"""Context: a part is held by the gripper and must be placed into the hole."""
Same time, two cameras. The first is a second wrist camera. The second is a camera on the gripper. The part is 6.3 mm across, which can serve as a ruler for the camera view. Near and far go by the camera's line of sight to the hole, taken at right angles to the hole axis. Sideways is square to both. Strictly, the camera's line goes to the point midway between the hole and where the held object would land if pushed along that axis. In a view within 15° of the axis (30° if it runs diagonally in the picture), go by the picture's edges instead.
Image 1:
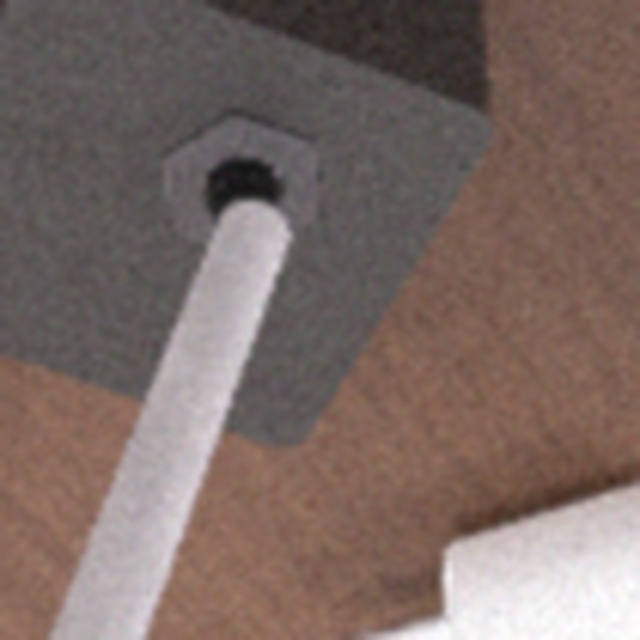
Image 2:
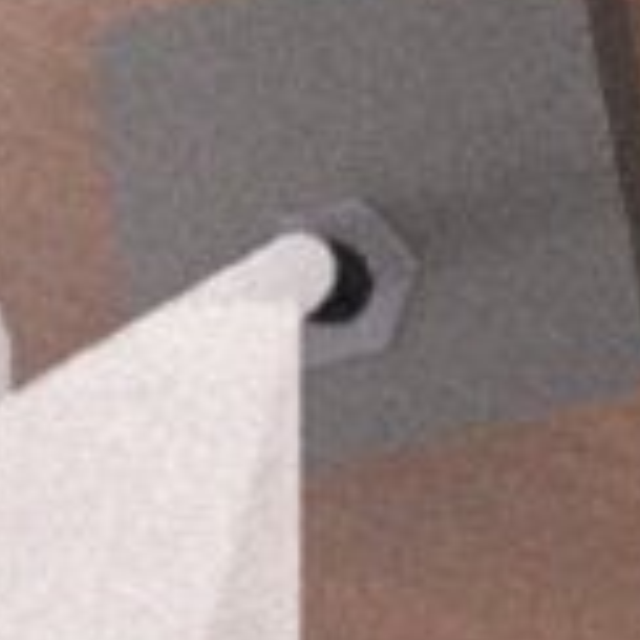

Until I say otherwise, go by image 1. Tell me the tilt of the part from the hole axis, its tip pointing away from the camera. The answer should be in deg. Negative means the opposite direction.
4
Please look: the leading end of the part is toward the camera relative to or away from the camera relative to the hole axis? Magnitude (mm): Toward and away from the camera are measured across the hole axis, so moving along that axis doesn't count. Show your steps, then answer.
Image 1: tip at (252, 233), hole at (241, 193)
Image 2: tip at (295, 273), hole at (330, 285)
Let g be the gap along the axis, d the offset away from image 1's camera, and s the offset to the right in image 1
s ≈ 1.1 mm
In image 1 it looks 3.4 mm out along the axis: 0.57 g + 0.82 d = 3.4
In image 2 it looks -2.1 mm across the axis (down is positive): -0.98 d + 0.18 s = -2.1
Solving: g = 2.6 mm, d = 2.3 mm
Answer: away, 2.3 mm
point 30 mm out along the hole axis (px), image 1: (232, 416)
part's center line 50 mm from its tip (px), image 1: (115, 589)
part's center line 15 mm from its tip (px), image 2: (272, 291)
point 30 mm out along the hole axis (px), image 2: (202, 345)
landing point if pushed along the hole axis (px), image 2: (305, 269)
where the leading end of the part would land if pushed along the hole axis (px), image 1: (253, 215)
